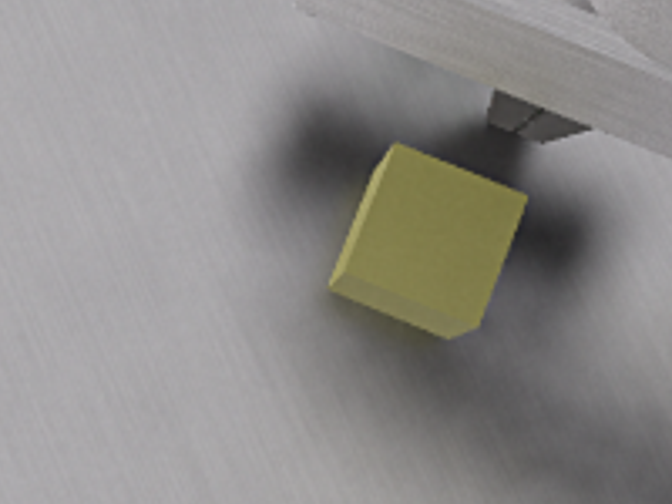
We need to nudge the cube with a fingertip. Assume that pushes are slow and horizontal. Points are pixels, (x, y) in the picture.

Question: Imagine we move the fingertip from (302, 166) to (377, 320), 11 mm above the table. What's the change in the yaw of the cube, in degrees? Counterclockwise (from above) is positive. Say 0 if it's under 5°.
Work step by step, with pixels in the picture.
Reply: In the picture, it goes mostly down.
The center of mass is at (423, 244). Projected to the push's height, it's at (420, 247).
The push's line passes left of the center of mass.
Pushing down, left of the center of mass, turns it counterclockwise.
Answer: 40
